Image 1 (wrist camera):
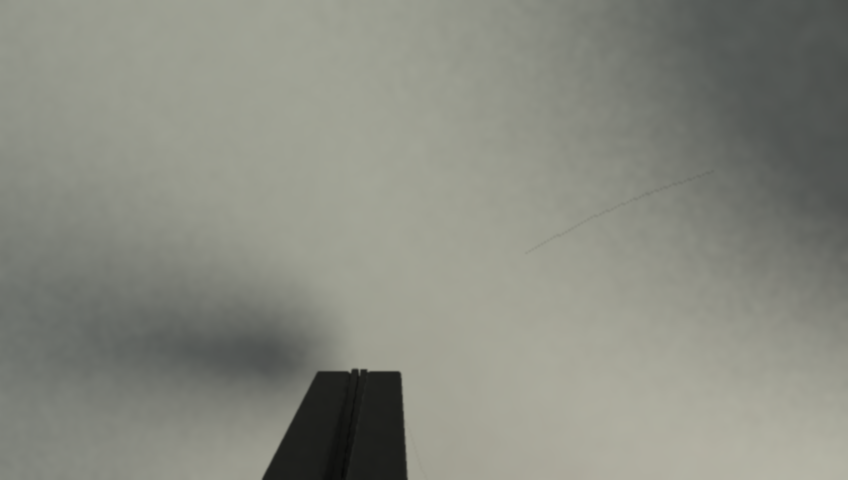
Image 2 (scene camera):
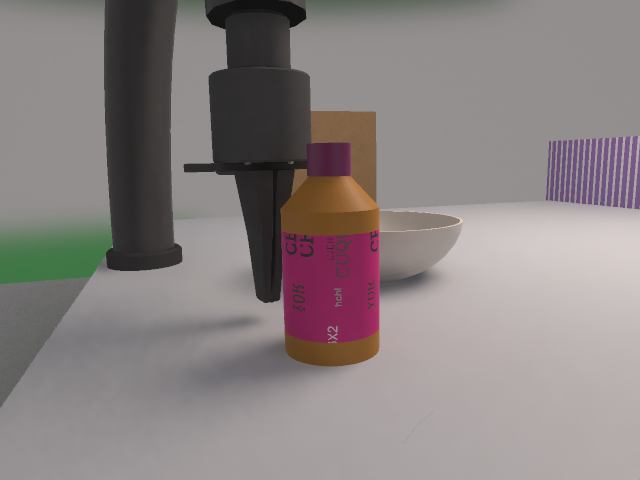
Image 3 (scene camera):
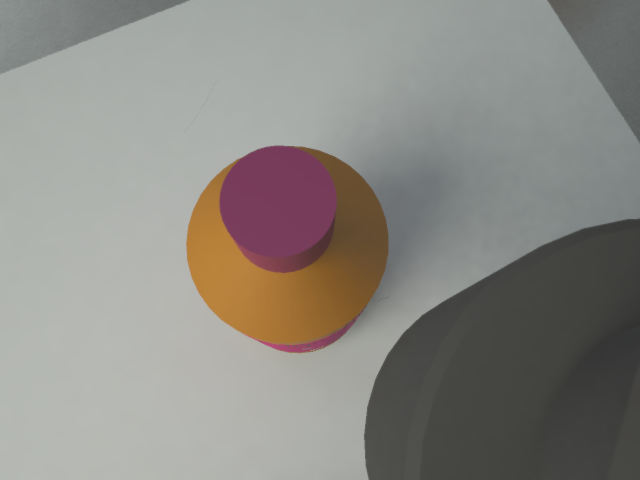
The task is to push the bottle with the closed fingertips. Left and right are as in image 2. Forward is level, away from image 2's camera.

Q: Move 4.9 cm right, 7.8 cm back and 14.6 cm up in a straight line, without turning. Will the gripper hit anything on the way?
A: Yes
